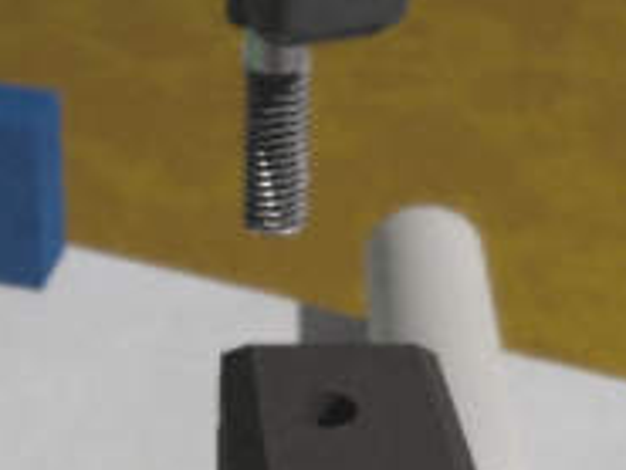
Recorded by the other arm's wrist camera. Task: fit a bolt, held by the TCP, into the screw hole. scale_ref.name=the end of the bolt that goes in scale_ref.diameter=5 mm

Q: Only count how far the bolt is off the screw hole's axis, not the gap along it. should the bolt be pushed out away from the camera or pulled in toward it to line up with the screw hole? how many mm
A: pulled in toward the camera, 2.4 mm
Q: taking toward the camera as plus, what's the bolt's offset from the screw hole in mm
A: -2.4 mm
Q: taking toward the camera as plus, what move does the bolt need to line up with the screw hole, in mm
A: +2.4 mm
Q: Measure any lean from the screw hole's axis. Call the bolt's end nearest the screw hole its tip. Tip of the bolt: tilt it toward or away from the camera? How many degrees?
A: Away, 5°
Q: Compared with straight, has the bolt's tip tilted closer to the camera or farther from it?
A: Closer to the camera.
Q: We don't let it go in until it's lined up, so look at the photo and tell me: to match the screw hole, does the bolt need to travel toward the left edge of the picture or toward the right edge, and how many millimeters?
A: Toward the right edge, 4.8 mm
